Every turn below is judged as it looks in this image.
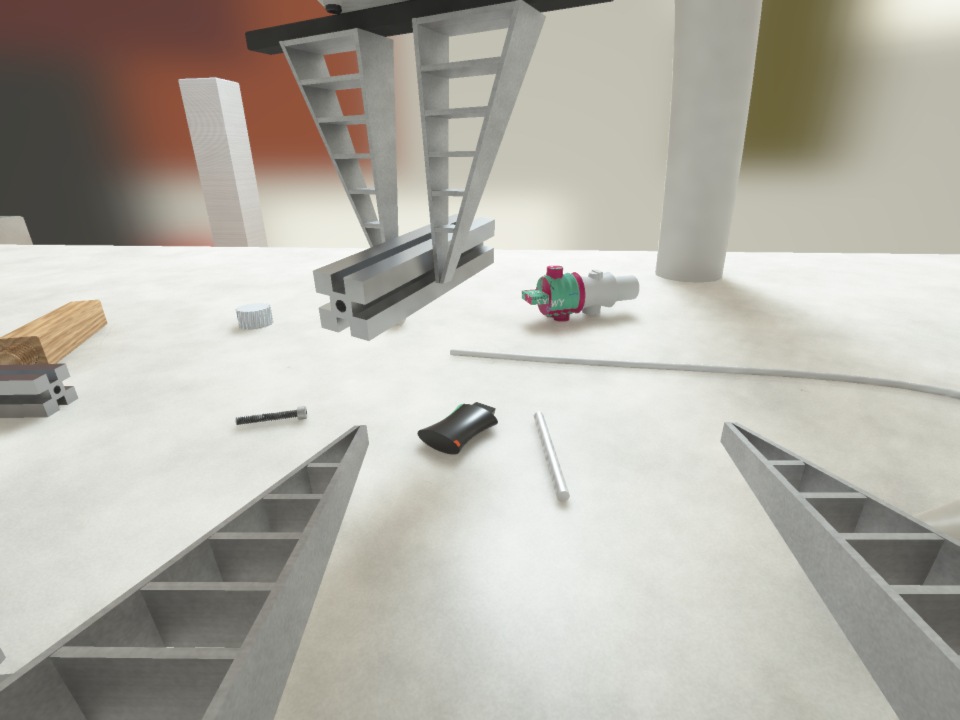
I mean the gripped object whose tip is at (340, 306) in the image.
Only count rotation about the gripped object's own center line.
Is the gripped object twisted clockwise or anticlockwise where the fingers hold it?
Clockwise
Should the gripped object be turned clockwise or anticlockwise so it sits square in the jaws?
Anticlockwise
